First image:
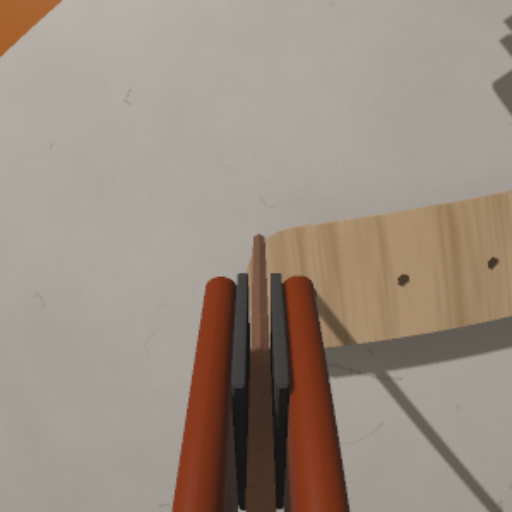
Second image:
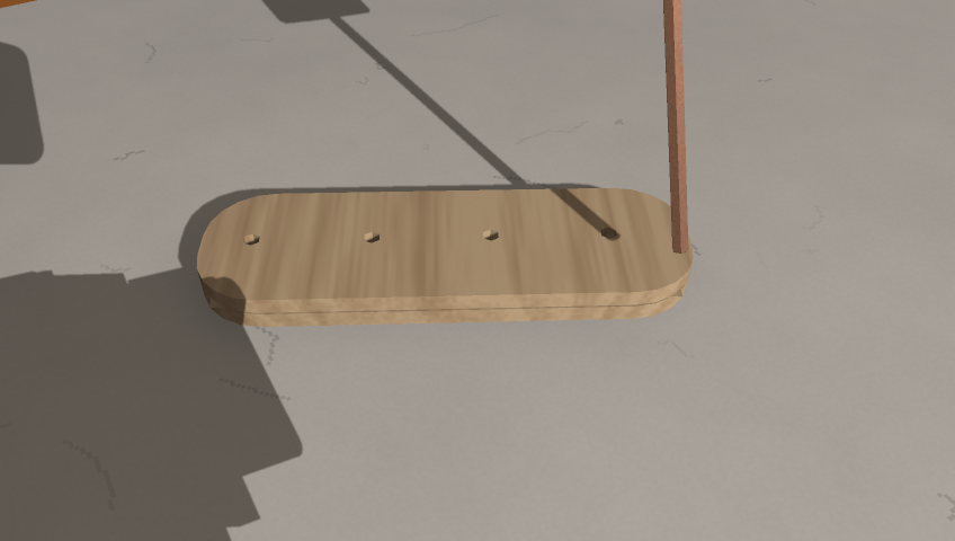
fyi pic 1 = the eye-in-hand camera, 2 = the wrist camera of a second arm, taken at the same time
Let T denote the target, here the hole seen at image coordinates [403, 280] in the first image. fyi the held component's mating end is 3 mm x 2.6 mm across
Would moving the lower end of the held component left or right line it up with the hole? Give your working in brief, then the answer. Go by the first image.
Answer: Leading end at [259, 239], hole at [403, 280]
Gap along the axis ≈ 8.8 mm
Pushed straight in, it lands at [265, 236]
Its miss has a component of 140.1 px left
Scale that way ≈ 4.11 px/mm
Offset = 140.1 / 4.11 = 34.1 mm
Answer: right

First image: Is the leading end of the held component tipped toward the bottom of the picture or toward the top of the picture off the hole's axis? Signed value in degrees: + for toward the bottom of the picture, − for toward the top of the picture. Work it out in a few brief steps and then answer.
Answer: Leading end at [259, 239]
50 mm back along its center line: [260, 354]
If it were straight, that would be at [195, 271]
The difference has a component of 83.5 px toward the bottom of the picture
At about 7.16 px/mm, that's 83.5 / 7.16 = 11.7 mm
Its tail end leans asin(11.7 / 50) = 14° that way, so its leading end points toward the top of the picture
Answer: -14

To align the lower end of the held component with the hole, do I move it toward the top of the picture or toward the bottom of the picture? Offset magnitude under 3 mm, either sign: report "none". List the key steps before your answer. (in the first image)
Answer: Leading end at [259, 239], hole at [403, 280]
Gap along the axis ≈ 8.8 mm
Pushed straight in, it lands at [265, 236]
Its miss has a component of 45.7 px toward the top of the picture
Scale that way ≈ 4.06 px/mm
Offset = 45.7 / 4.06 = 11.3 mm
Answer: down
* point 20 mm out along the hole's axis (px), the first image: [415, 296]
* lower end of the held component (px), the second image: [680, 250]
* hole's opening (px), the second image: [490, 235]
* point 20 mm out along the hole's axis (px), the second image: [492, 149]
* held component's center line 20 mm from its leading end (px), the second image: [676, 142]
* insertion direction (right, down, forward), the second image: [-0.01, 0.74, 0.68]
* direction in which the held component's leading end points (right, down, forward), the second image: [0.14, 0.87, 0.47]
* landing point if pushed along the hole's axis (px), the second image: [672, 286]

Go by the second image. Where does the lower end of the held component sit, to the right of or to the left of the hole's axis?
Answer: right

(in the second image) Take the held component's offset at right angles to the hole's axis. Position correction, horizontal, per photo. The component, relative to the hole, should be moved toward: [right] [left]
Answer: Left
